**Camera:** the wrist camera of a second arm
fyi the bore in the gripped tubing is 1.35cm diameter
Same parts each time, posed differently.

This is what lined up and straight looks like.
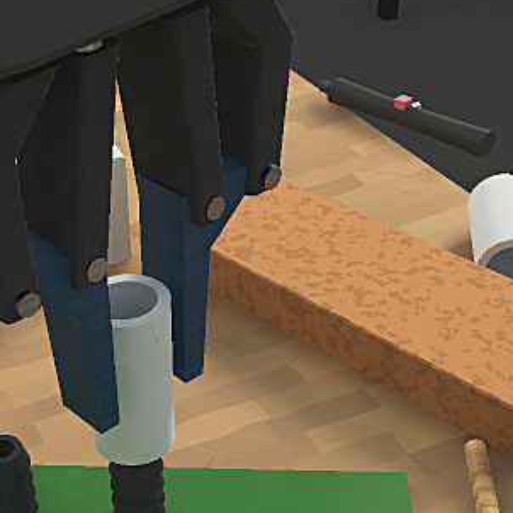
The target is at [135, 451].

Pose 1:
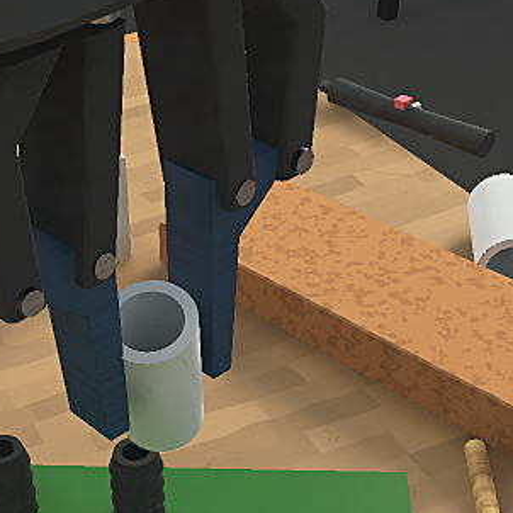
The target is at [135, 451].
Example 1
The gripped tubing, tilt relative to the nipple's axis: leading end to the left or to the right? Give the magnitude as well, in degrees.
Right, 3 degrees

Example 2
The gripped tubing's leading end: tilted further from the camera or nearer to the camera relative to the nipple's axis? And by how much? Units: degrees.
Further, 21 degrees

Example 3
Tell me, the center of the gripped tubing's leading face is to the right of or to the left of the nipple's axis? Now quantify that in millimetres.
Right, 6.6 mm

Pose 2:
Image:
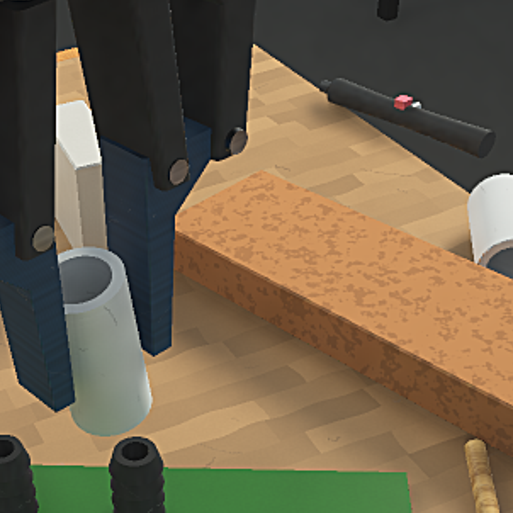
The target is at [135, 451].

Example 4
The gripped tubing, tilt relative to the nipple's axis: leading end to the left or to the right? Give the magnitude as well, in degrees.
Right, 6 degrees

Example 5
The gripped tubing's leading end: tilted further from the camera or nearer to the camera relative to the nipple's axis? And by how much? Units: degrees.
Further, 9 degrees

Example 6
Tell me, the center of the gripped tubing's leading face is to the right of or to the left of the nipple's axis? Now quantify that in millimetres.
Left, 4.6 mm

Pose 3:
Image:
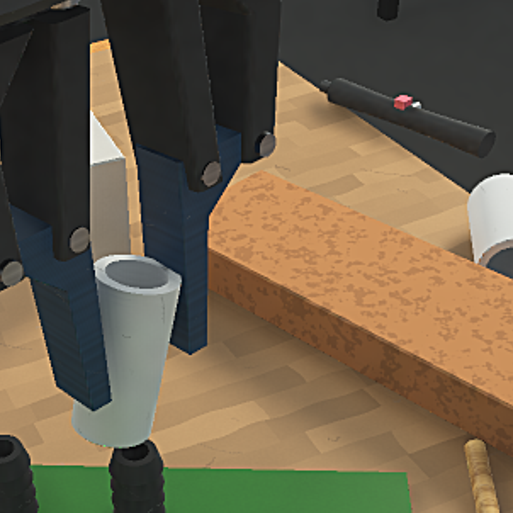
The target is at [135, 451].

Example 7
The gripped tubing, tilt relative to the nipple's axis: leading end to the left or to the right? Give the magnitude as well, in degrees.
Left, 12 degrees

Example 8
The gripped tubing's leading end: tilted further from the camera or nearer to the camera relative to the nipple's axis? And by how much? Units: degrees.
Nearer, 8 degrees

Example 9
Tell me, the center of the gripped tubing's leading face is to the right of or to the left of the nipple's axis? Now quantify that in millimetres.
Left, 5.0 mm

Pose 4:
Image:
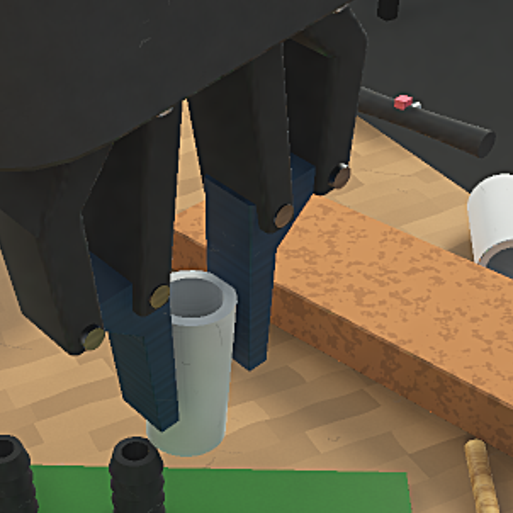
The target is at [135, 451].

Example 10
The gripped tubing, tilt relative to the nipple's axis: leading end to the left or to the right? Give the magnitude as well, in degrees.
Left, 2 degrees

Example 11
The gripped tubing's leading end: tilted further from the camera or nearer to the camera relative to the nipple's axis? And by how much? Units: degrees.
Further, 3 degrees

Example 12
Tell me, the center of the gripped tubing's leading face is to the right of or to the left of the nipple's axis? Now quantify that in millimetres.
Right, 11.9 mm

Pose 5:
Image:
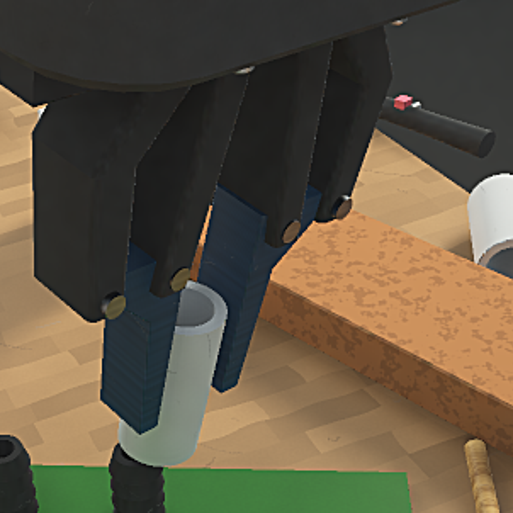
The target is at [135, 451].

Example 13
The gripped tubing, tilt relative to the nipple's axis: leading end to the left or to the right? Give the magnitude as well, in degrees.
Left, 10 degrees

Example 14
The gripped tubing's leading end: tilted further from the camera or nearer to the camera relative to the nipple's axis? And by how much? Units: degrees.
Further, 2 degrees

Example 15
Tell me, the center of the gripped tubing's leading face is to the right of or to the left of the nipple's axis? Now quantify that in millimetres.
Right, 5.3 mm

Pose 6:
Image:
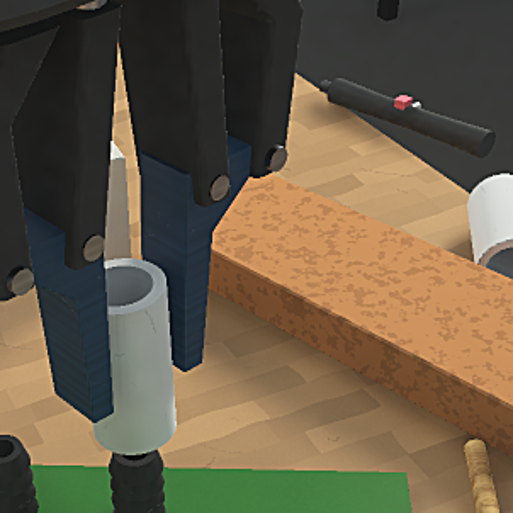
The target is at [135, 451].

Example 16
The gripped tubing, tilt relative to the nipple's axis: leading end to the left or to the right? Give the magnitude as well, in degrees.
Right, 2 degrees

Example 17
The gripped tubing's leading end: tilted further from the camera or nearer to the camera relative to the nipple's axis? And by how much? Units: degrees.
Further, 1 degree

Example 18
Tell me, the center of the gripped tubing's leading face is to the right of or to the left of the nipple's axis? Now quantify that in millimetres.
Right, 0.3 mm

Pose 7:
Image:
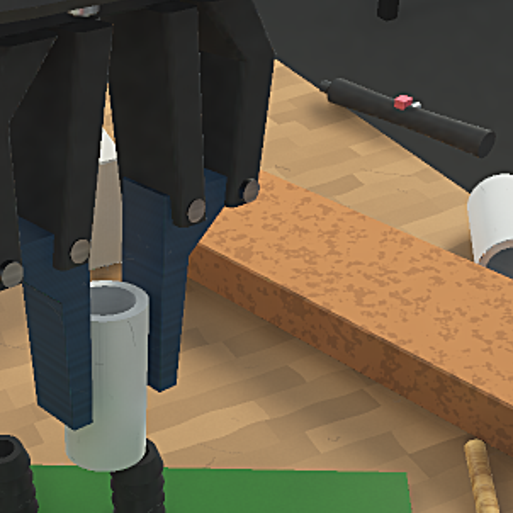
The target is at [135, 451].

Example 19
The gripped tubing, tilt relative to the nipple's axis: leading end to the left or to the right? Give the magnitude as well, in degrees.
Left, 4 degrees

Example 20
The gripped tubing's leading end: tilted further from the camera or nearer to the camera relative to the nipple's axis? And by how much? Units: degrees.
Nearer, 7 degrees

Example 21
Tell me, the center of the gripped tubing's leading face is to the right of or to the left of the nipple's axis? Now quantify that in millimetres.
Left, 6.8 mm
